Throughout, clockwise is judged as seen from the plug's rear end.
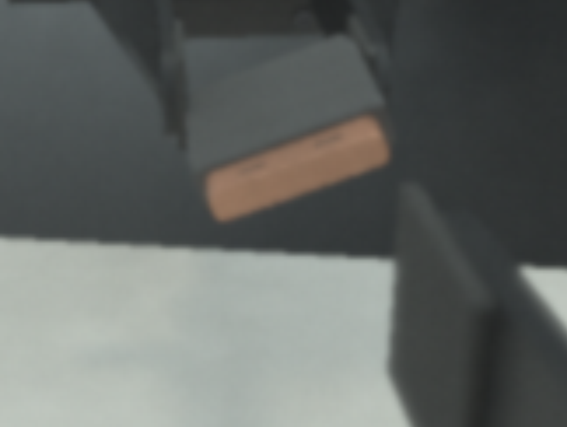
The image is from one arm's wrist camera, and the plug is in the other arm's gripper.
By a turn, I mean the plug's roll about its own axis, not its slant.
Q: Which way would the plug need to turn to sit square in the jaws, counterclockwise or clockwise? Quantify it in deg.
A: 20° counterclockwise
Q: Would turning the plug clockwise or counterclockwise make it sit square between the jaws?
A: Counterclockwise
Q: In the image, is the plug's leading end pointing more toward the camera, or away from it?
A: Toward
